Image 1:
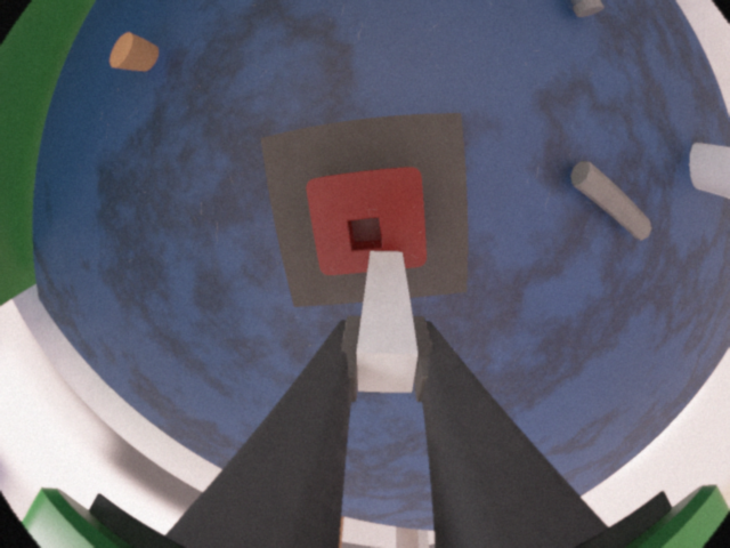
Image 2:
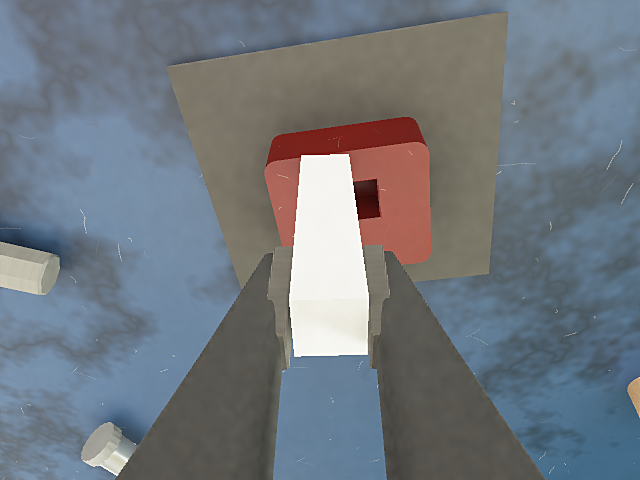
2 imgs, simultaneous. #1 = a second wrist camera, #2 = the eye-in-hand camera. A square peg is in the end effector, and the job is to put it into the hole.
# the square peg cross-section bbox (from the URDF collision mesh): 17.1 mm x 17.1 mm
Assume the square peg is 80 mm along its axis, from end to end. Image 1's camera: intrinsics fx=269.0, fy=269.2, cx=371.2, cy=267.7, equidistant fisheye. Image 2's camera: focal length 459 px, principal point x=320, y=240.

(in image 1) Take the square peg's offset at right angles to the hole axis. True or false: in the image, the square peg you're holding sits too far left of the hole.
False
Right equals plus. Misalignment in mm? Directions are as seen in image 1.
12.3 mm
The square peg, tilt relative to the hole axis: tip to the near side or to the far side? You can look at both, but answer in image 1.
Near side
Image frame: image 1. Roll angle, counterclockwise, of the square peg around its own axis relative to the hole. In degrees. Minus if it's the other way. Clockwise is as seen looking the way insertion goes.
-7
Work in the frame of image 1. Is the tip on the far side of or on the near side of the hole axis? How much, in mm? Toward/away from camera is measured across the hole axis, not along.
15.5 mm to the far side
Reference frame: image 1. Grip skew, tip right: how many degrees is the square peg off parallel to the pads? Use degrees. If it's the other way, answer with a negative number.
1
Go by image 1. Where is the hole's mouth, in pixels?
x=364, y=234
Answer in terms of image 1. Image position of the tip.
x=385, y=266
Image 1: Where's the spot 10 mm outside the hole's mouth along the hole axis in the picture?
x=364, y=239
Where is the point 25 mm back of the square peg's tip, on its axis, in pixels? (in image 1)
x=386, y=287
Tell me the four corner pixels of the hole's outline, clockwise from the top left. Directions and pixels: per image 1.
x=347, y=220, x=379, y=217, x=382, y=248, x=351, y=251
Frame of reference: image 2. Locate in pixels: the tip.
x=325, y=176
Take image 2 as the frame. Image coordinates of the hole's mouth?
x=356, y=202
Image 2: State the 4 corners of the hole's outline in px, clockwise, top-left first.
x=331, y=185, x=376, y=179, x=380, y=217, x=337, y=223
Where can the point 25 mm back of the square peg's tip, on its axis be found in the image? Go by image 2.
x=326, y=209
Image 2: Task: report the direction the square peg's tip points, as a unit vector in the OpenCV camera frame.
[0.00, -0.54, 0.84]
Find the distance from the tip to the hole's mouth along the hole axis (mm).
7.6
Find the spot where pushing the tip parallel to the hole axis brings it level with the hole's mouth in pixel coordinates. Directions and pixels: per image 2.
x=325, y=167
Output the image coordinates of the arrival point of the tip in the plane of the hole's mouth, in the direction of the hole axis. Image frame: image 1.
x=385, y=261
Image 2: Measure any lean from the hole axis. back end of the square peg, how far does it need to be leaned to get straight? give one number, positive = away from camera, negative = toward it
+3°
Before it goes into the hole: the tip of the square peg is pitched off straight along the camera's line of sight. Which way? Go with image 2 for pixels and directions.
Away from the lens
